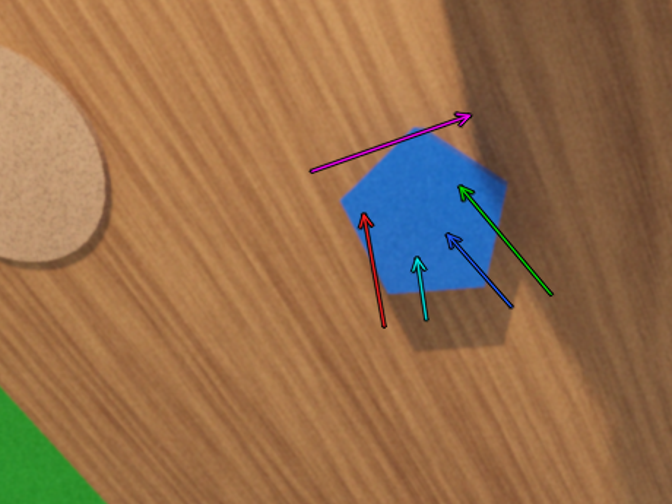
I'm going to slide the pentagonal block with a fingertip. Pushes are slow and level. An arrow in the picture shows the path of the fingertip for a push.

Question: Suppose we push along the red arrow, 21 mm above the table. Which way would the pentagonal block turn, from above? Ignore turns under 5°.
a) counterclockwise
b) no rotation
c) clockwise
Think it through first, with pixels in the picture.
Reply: The push goes from (384, 326) to (363, 215).
In the picture, it goes mostly up.
The center of mass is at (431, 217). Projected to the push's height, it's at (428, 220).
The push's line passes left of the center of mass.
Pushing up, left of the center of mass, turns it clockwise.
Answer: c
